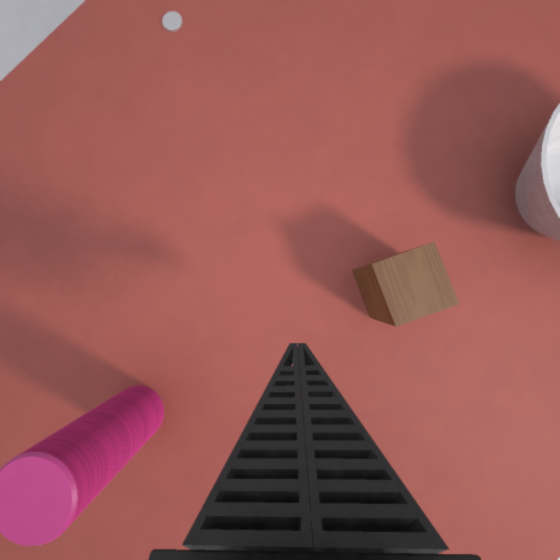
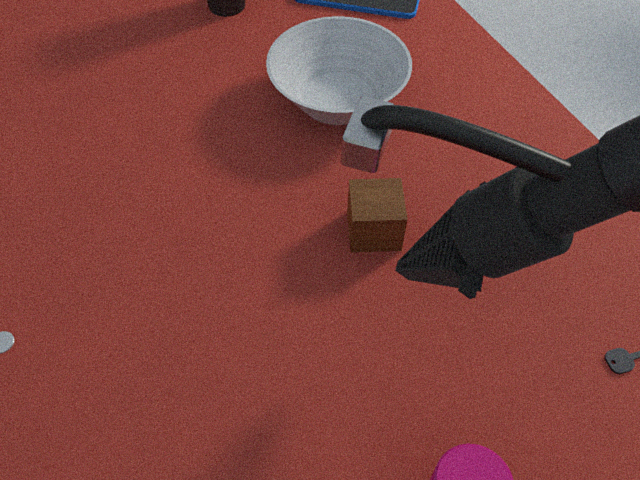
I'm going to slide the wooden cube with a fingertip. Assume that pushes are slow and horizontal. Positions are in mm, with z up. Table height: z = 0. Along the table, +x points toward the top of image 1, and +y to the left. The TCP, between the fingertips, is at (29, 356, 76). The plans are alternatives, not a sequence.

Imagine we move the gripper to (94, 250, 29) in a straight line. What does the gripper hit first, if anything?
The wooden cube

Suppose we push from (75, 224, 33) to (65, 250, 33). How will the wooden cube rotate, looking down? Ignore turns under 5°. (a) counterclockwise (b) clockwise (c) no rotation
b

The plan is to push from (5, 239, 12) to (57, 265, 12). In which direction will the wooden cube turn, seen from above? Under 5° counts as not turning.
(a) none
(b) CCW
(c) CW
a
